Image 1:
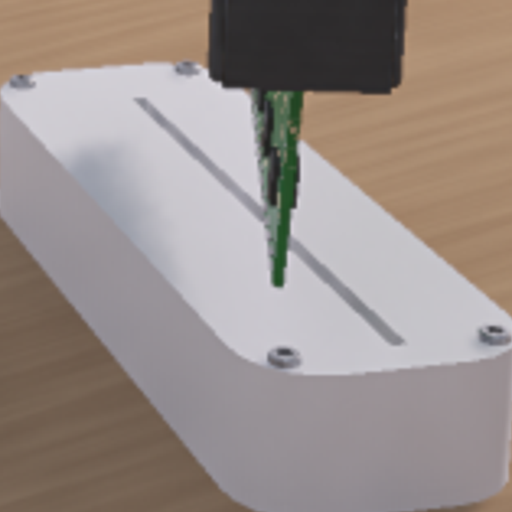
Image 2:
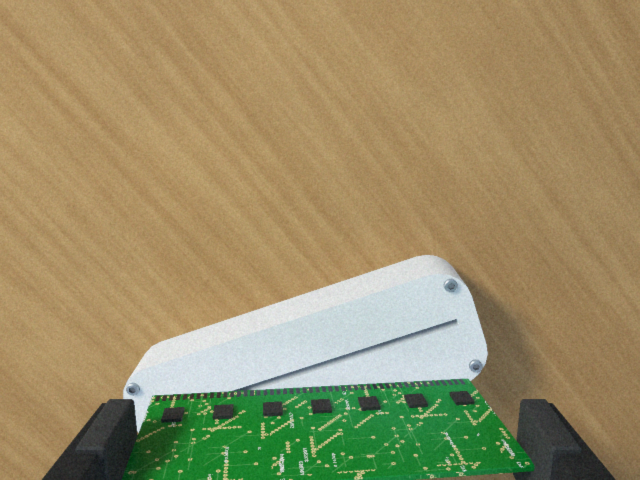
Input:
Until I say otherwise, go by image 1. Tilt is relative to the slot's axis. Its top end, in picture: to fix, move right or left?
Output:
left
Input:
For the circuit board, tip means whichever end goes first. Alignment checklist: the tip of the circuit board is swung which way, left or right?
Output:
left
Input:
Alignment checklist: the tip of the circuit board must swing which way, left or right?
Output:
right
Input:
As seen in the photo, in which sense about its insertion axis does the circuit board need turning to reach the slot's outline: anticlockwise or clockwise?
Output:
anticlockwise
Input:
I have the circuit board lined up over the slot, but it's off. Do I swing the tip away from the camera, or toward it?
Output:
Toward the camera.
